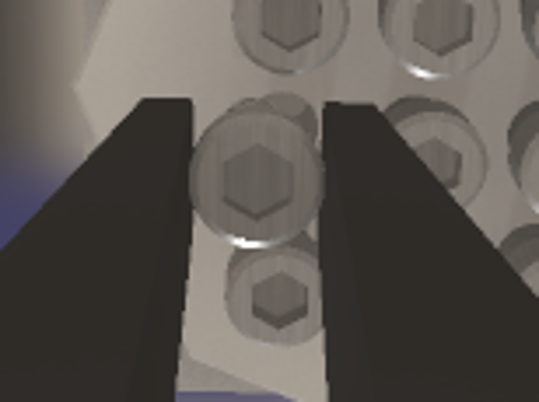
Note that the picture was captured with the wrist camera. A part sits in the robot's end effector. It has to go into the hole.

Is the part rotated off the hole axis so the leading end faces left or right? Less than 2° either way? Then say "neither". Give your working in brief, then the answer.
Leading end at (252, 130)
30 mm back along its center line: (255, 162)
If it were straight, that would be at (252, 193)
The difference has a component of 4.9 px right
At about 8.07 px/mm, that's 4.9 / 8.07 = 0.6 mm
Its back end leans asin(0.6 / 30) = 1° that way, so its leading end points left
Final answer: neither
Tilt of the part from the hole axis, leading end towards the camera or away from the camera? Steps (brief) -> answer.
Leading end at (252, 130)
30 mm back along its center line: (255, 162)
If it were straight, that would be at (252, 193)
The difference has a component of 30.4 px towards the camera
At about 7.68 px/mm, that's 30.4 / 7.68 = 4.0 mm
Its back end leans asin(4.0 / 30) = 8° that way, so its leading end points away from the camera
Final answer: away
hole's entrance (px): (281, 127)
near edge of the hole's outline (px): (280, 91)
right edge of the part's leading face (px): (284, 128)
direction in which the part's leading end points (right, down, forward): [-0.02, -0.15, 0.99]
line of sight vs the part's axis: 8°
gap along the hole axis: 1.8 mm
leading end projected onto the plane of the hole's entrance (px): (252, 127)
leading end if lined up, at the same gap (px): (282, 130)
